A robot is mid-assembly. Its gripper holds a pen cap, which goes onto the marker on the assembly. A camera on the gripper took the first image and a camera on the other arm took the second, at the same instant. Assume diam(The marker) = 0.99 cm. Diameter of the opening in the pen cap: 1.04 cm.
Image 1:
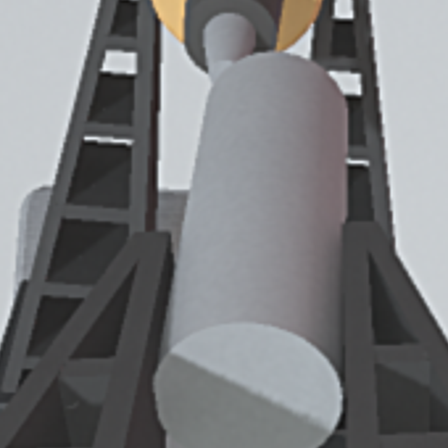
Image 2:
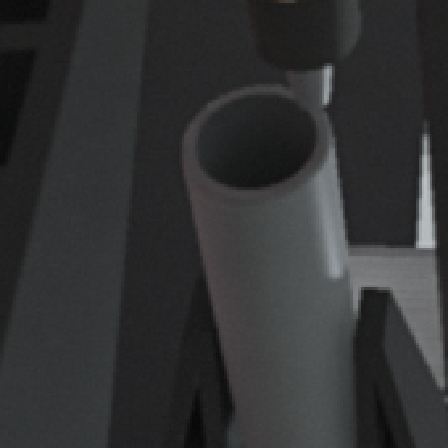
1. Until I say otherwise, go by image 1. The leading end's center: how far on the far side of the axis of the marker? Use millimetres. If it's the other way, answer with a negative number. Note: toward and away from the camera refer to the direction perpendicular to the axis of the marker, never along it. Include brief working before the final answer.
Image 1: leading end at (276, 115), marker at (225, 75)
Image 2: leading end at (256, 139), marker at (312, 97)
Let g be the gap along the axis, d the offset away from image 1's camera, and s the offset to the right in image 1
s ≈ 4.9 mm
In image 1 it looks 2.9 mm out along the axis: 0.46 g + 0.89 d - 0.04 s = 2.9
In image 2 it looks 2.9 mm out along the axis: 0.68 g + 0.73 d - 0.05 s = 2.9
Solving: g = 2.0 mm, d = 2.4 mm
So: 2.4
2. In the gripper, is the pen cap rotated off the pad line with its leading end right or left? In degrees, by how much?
2 degrees right
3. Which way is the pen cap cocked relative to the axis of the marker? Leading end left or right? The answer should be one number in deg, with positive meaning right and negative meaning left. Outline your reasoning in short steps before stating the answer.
Leading end at (276, 115)
30 mm back along its center line: (256, 313)
If it were straight, that would be at (265, 313)
The difference has a component of 9.0 px left
At about 13.72 px/mm, that's 9.0 / 13.72 = 0.7 mm
Its back end leans asin(0.7 / 30) = 1° that way, so its leading end points right
So: 1
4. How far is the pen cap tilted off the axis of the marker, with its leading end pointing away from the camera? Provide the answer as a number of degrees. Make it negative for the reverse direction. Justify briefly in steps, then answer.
If it were straight, the pen cap would be seen about 29° from end-on
It's seen about 29° from end-on
Its back end leans 29 - 29 = 0°
So: 0
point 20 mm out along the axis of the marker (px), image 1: (210, 192)
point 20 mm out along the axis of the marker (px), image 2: (328, 248)
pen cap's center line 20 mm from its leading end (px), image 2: (281, 289)
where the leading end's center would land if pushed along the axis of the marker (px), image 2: (254, 122)
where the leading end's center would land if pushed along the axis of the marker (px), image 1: (277, 103)
